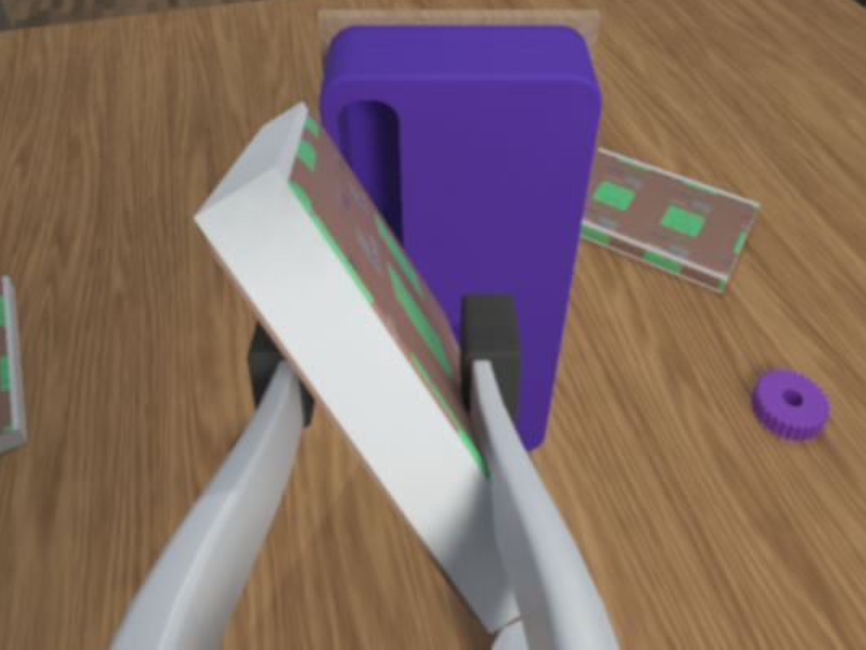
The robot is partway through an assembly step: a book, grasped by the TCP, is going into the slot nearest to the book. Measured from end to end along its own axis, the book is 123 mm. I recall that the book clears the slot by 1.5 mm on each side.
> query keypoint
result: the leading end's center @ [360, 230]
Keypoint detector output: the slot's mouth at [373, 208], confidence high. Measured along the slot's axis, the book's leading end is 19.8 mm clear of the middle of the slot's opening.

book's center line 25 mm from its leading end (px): [363, 252]
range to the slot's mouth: 26.5 cm
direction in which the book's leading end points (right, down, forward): [-0.13, -0.16, 0.98]
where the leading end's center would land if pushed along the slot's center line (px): [364, 188]
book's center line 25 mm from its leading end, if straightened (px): [354, 292]
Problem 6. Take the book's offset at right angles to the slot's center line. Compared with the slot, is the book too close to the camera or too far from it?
Too close
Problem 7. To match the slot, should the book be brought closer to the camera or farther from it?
Farther
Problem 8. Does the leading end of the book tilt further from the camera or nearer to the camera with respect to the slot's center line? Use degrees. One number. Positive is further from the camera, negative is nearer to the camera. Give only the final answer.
31
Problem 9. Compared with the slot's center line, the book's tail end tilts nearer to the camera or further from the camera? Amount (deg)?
31° nearer
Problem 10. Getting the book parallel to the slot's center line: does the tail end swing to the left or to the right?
left
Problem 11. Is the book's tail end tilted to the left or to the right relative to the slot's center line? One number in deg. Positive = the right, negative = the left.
4
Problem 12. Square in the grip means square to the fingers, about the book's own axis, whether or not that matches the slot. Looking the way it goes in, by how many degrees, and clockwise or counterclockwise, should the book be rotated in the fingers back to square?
It should be rotated 32° clockwise back to square.
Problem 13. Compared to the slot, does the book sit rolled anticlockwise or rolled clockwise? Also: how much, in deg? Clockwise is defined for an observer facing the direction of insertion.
30° anticlockwise
